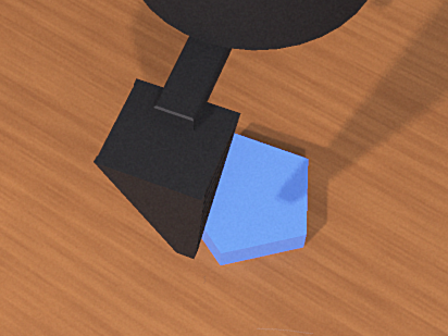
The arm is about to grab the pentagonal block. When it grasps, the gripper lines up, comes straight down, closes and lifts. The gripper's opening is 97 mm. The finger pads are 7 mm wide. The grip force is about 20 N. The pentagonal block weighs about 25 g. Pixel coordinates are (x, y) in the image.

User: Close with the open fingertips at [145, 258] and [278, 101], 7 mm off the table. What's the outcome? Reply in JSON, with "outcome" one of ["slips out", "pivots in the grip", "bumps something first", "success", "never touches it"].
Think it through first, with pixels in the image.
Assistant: Way in: clear.
The fingers overlap it by 5 mm from their tips.
Width at the pads: 43 mm
Once gripped, the pads press on it about 20° from head-on.
Weight: about 25 g
Center of mass: [247, 198], 17 mm horizontally from the middle of where it's gripped
The pads can hold that.
Answer: {"outcome": "success"}
